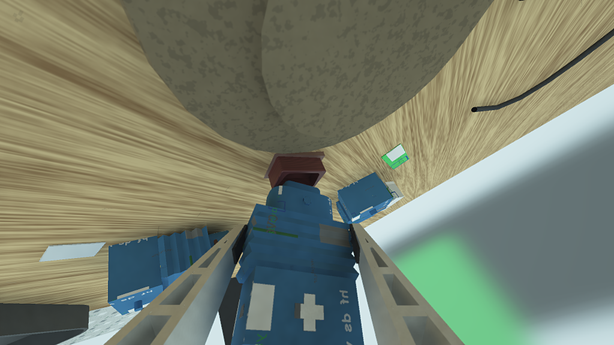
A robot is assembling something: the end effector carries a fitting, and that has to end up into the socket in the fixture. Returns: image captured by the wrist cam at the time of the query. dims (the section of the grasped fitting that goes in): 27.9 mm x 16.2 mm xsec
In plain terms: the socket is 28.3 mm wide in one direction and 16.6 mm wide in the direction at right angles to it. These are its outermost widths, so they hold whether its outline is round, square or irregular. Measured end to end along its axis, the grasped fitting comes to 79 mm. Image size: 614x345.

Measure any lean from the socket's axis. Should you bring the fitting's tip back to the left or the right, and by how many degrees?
The left, 17.5°
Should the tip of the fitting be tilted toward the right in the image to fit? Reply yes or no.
no
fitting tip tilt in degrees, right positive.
17.5
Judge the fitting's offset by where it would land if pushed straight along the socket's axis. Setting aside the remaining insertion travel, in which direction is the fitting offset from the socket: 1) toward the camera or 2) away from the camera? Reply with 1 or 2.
2
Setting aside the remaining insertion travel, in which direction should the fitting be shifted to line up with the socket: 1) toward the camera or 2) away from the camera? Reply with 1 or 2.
1
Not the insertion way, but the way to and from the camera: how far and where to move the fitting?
4.0 mm closer to the camera
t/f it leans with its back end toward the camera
true
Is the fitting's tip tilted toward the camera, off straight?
No.
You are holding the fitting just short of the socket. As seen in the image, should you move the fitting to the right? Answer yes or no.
Yes
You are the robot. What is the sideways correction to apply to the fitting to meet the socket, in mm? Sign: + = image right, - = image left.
+2.3 mm
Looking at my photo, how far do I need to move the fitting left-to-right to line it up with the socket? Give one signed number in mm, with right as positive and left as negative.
+2.3 mm
